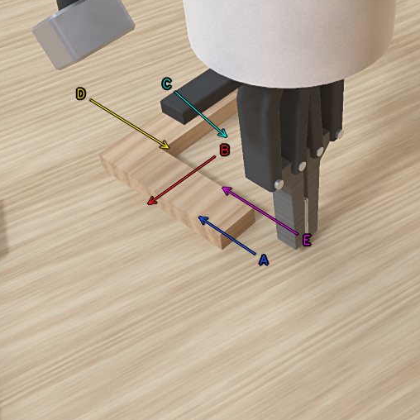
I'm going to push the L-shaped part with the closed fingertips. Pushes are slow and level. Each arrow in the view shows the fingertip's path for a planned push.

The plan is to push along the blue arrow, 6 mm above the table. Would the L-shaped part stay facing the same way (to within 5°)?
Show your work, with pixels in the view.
The push goes from (254, 253) to (200, 217).
In the view, it goes mostly left.
The center of mass is at (180, 158).
The push's line passes below the center of mass.
Pushing left, below the center of mass, turns it clockwise.
Answer: No.
